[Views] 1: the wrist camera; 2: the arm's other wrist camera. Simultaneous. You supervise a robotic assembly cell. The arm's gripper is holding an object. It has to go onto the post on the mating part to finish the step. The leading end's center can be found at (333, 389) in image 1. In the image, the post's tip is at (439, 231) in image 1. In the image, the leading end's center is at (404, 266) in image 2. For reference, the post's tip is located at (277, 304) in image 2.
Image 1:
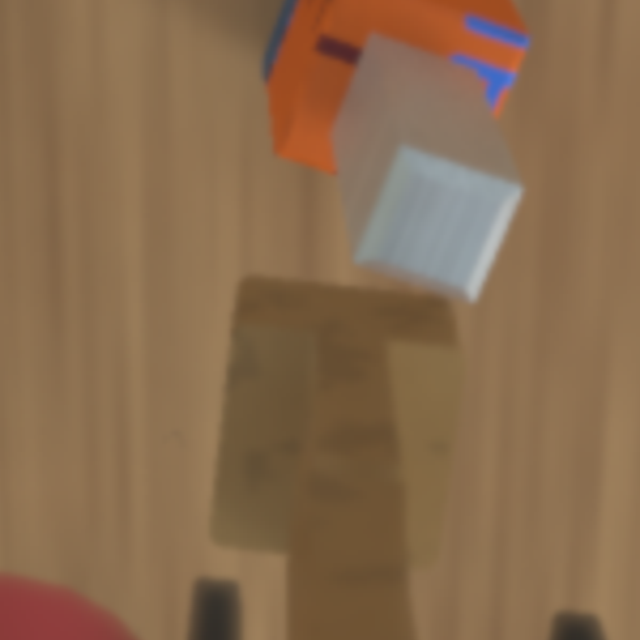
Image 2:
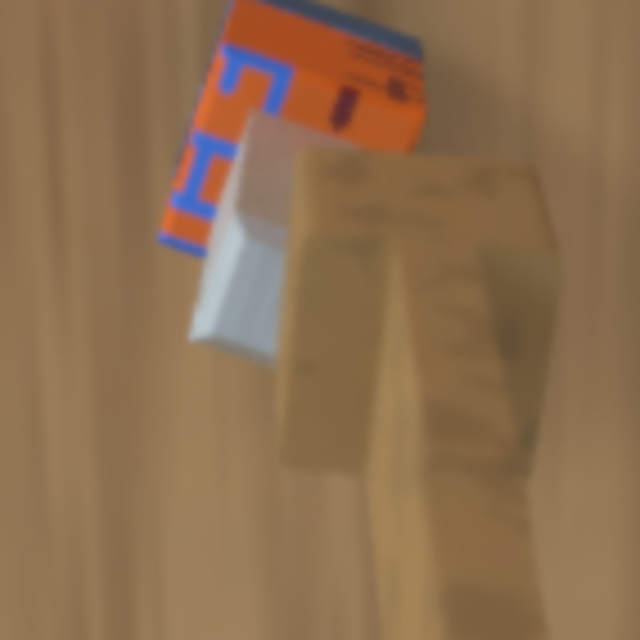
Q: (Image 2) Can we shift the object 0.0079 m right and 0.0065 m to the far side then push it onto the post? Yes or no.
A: No. That move goes the wrong way. Tilt the object's back end 2.7° left and 7.1° to the near side, pivoting on its leading end. Turn it 13.7° clockwise, as seen from its back end. Shift the object 0.0079 m left and 0.0065 m to the far side. Then push it straight on.
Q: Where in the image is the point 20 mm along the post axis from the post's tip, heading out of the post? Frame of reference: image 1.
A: (468, 333)
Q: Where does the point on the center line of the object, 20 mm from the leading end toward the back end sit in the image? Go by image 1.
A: (337, 479)
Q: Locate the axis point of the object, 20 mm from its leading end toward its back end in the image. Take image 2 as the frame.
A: (426, 411)
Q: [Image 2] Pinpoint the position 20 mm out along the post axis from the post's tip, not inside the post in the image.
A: (268, 399)
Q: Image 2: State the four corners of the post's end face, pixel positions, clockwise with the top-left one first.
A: (245, 238), (344, 273), (309, 368), (211, 334)
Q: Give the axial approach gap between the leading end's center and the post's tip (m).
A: 0.0139 m
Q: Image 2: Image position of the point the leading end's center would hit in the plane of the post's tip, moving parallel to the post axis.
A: (400, 209)
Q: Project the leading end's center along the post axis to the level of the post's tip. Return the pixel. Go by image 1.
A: (323, 314)
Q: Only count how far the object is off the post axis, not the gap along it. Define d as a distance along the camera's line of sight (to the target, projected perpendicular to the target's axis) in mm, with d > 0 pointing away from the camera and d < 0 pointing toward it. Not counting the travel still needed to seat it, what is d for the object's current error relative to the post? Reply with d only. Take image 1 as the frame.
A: 4.4
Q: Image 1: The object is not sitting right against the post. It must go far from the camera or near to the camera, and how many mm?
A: Near to the camera, by 4.4 mm.
